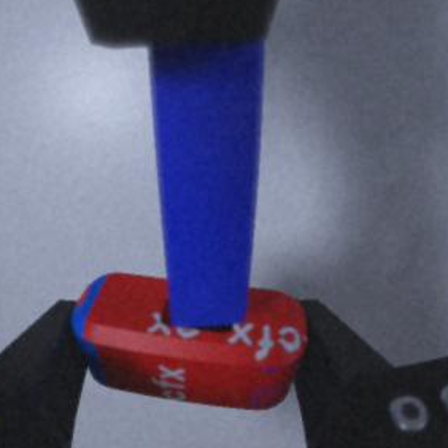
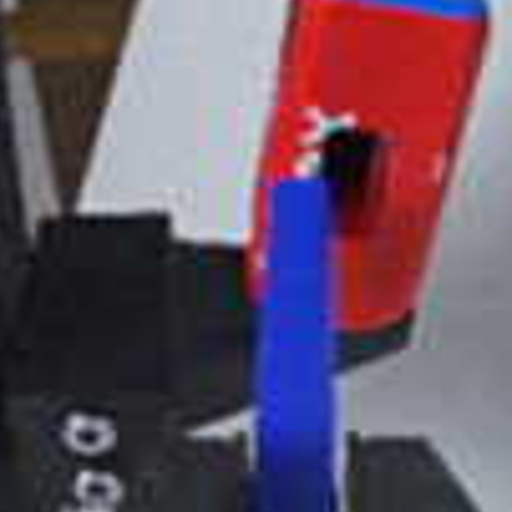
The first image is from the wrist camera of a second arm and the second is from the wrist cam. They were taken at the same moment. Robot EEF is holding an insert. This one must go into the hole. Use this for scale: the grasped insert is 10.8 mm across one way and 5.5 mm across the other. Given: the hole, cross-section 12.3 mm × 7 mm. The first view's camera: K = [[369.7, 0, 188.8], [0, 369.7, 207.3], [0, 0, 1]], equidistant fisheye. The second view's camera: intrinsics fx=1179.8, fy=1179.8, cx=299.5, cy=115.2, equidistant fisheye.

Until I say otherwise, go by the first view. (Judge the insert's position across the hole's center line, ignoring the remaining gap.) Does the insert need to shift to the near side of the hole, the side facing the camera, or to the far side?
far
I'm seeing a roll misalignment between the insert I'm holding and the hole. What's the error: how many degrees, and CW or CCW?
13° CCW
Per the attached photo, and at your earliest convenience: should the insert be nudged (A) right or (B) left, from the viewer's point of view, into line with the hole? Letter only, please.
B
